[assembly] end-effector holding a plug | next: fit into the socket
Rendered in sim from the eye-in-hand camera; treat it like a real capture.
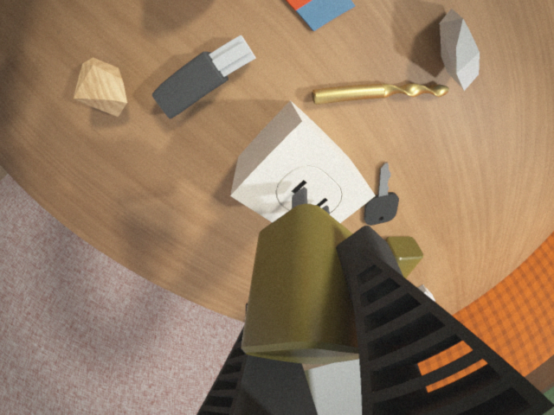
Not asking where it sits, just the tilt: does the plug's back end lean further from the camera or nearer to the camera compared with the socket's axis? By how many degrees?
Further, 3°
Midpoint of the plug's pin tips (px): (310, 200)
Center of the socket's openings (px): (310, 195)
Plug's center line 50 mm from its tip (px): (313, 336)
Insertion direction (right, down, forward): [-0.06, -0.62, 0.78]
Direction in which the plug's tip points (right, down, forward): [0.08, -0.70, 0.71]
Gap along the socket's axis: 3.2 mm
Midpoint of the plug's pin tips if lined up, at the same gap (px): (311, 200)
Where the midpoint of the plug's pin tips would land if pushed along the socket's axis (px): (309, 195)
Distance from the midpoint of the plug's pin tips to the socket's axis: 0.2 mm
